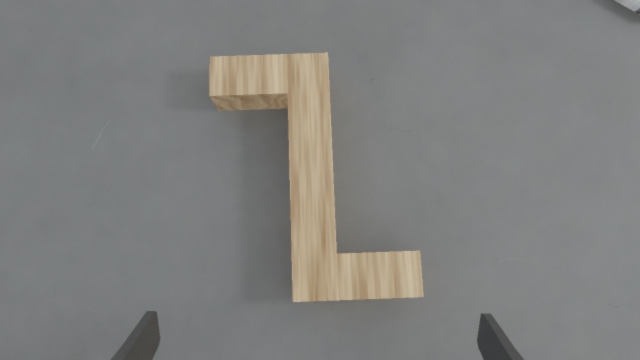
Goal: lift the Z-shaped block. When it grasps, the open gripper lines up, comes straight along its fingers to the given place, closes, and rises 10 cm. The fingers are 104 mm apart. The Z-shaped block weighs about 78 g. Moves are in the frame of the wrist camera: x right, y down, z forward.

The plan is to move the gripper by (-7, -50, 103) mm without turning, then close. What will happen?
It's held firmly, and lifts cleanly.
